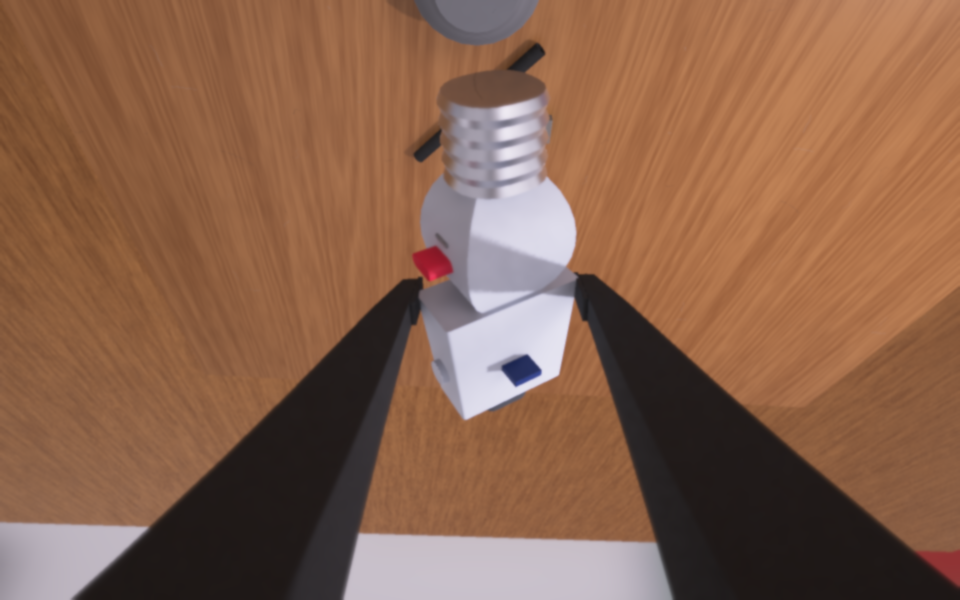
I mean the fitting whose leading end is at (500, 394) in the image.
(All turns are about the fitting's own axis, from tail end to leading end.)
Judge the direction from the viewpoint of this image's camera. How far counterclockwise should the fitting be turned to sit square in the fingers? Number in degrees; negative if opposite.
-30
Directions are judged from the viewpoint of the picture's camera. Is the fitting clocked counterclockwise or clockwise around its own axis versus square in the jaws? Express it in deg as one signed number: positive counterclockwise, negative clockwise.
30
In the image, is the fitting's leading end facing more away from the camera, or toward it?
Away
